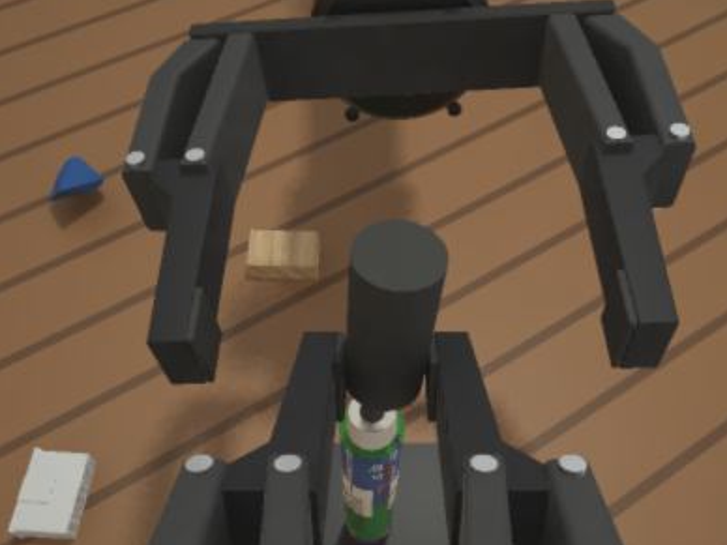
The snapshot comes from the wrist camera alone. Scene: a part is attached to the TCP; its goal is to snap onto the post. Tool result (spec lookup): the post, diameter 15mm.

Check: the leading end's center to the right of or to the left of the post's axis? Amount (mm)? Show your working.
Leading end at (383, 378), post at (372, 399)
Gap along the axis ≈ 20.3 mm
Pushed straight on, it lands at (381, 412)
Its miss has a component of 9.6 px to the right
Scale that way ≈ 3.63 px/mm
Offset = 9.6 / 3.63 = 2.6 mm
=> Right, 2.6 mm

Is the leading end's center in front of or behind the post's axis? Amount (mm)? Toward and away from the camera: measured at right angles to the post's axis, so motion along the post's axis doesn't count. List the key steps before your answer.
Leading end at (383, 378), post at (372, 399)
Gap along the axis ≈ 20.3 mm
Pushed straight on, it lands at (381, 412)
Its miss has a component of 12.6 px toward the viewer
Scale that way ≈ 3.29 px/mm
Offset = 12.6 / 3.29 = 3.8 mm
=> In front, 3.8 mm

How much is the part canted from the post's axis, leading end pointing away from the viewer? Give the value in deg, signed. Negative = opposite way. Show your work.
Leading end at (383, 378)
30 mm back along its center line: (393, 299)
If it were straight, that would be at (387, 312)
The difference has a component of 14.7 px away from the viewer
At about 4.0 px/mm, that's 14.7 / 4.0 = 3.7 mm
Its back end leans asin(3.7 / 30) = 7° that way, so its leading end points toward the viewer
=> -7

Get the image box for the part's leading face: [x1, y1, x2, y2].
[344, 347, 422, 412]

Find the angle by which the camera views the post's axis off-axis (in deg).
26°

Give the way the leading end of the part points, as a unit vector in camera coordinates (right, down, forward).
[-0.07, 0.57, 0.82]

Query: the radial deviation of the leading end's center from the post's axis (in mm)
4.7 mm
